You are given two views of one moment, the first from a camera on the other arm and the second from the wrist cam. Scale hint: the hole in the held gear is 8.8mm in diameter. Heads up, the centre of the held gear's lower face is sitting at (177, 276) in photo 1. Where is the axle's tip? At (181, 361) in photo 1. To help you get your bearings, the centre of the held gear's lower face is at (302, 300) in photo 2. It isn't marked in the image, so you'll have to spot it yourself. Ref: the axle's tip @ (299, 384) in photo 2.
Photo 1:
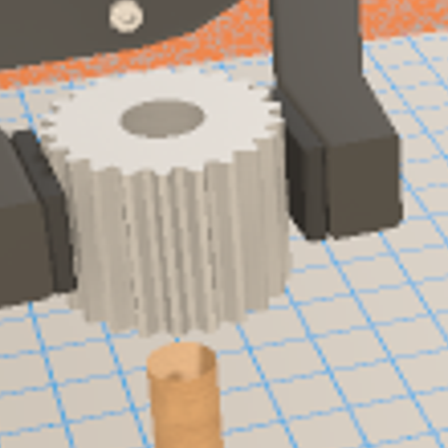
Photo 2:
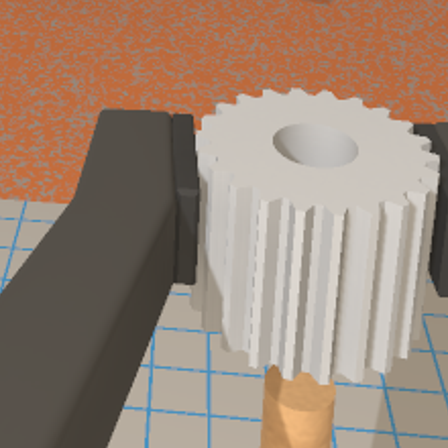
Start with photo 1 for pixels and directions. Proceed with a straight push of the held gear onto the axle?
Yes. It's lined up and straight, so guide it straight on.

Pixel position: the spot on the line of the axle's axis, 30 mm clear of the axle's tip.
(159, 123)

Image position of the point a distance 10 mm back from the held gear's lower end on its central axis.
(169, 196)

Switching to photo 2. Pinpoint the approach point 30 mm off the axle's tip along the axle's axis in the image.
(318, 148)

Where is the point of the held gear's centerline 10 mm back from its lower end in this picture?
(309, 221)

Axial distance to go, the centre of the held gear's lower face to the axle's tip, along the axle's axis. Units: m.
0.0112 m

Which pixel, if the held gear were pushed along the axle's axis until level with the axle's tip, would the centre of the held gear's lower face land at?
(296, 384)

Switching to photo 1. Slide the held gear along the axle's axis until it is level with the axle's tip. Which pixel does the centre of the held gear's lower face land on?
(185, 360)
